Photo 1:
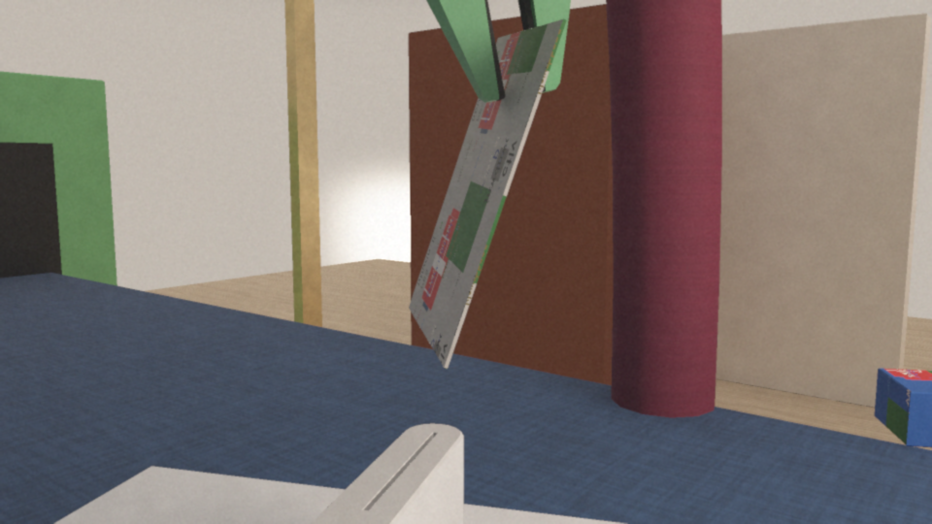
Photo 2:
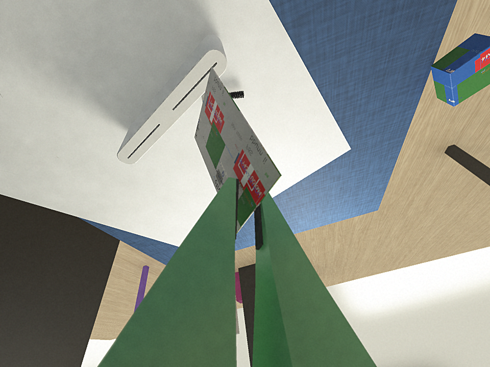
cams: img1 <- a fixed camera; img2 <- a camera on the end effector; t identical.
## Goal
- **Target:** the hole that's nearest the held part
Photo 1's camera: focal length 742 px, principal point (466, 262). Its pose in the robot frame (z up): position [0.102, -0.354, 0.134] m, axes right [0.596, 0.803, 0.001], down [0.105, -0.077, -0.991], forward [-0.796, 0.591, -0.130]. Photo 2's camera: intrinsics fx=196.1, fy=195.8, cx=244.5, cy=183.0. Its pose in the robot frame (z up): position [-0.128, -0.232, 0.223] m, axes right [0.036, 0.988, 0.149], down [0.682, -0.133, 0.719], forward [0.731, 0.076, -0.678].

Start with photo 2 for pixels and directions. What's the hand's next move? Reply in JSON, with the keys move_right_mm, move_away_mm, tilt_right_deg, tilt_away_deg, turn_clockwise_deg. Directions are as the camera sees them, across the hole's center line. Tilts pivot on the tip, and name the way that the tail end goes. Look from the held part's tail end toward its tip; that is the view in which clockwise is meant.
{"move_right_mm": -6.9, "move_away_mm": 1.8, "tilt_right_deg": -17, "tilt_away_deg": -8, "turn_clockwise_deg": 30}
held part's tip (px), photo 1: (425, 335)
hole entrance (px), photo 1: (404, 466)
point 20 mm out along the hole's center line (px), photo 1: (404, 396)
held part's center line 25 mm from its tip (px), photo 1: (454, 249)
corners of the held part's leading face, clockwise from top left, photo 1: (409, 309), (411, 310), (446, 367), (442, 366)
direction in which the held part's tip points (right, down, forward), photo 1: [-0.32, 0.94, 0.13]
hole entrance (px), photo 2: (193, 87)
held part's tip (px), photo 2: (202, 106)
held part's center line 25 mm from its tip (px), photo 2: (213, 130)
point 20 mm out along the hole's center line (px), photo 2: (192, 98)
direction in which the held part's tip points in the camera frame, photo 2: [-0.40, -0.78, 0.48]
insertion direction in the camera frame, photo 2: [-0.15, -0.72, 0.68]
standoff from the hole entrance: 36.1 mm
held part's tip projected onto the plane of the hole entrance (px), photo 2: (202, 87)
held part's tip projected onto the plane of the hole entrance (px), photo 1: (426, 460)

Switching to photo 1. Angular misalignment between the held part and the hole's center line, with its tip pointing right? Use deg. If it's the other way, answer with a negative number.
-18
